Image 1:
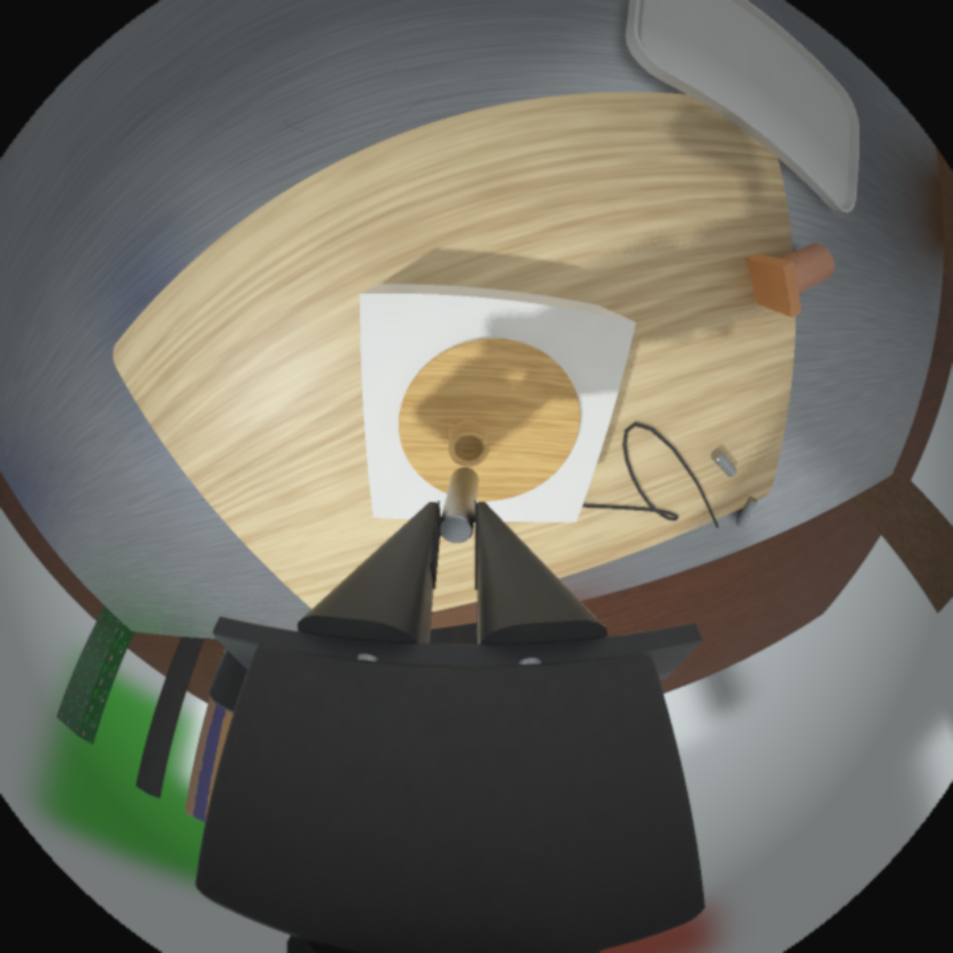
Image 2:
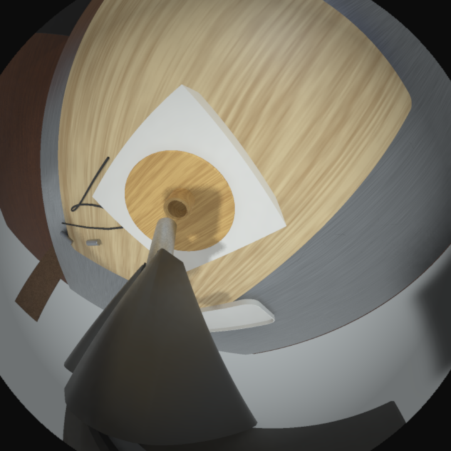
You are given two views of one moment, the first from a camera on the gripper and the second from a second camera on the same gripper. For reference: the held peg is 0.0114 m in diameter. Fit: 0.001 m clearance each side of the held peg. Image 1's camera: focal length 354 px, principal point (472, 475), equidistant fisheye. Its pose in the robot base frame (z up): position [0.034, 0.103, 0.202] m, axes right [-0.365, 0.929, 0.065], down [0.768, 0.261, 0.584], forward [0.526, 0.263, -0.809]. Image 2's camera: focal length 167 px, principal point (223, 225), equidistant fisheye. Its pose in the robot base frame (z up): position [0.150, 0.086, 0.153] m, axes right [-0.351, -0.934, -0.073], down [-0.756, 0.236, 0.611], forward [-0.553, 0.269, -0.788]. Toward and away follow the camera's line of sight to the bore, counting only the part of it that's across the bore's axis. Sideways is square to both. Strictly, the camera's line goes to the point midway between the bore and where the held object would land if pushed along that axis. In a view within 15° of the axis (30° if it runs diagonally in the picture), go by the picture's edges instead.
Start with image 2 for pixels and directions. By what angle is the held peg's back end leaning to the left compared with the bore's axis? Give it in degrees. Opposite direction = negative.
-10

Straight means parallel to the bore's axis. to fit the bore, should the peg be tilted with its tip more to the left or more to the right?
right

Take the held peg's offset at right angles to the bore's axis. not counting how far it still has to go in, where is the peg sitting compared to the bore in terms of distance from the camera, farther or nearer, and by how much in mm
nearer, 3.1 mm

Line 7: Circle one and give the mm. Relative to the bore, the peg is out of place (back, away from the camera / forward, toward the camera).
Forward, toward the camera, 3.1 mm
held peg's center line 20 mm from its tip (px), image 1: (460, 504)
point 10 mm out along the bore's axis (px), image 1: (470, 462)
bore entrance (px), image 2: (176, 210)
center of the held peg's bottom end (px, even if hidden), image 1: (465, 478)
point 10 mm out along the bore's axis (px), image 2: (171, 219)
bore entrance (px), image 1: (469, 449)
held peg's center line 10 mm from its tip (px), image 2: (164, 237)
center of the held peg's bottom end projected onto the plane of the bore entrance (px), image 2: (177, 206)
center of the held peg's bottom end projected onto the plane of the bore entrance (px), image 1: (462, 453)
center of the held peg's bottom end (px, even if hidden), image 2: (166, 225)

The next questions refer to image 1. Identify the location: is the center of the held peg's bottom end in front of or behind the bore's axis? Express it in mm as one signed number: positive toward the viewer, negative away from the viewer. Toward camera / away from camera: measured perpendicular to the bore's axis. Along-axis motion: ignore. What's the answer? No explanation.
-1.4

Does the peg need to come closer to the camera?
Yes.
